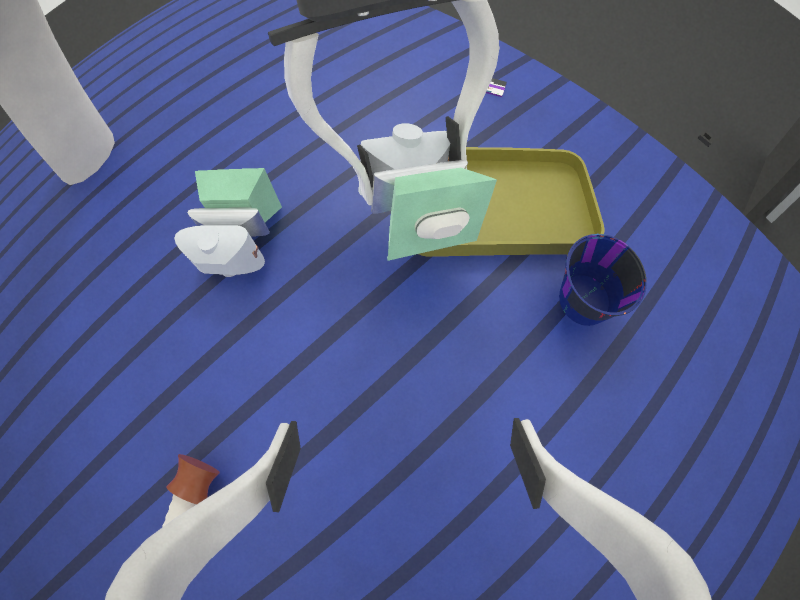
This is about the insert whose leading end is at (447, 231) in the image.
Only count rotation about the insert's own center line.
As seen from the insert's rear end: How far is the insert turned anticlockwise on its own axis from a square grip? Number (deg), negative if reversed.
11

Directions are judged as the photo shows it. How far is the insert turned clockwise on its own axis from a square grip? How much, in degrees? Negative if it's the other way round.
11

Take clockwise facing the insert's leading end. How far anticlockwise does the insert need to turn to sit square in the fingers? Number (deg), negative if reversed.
11
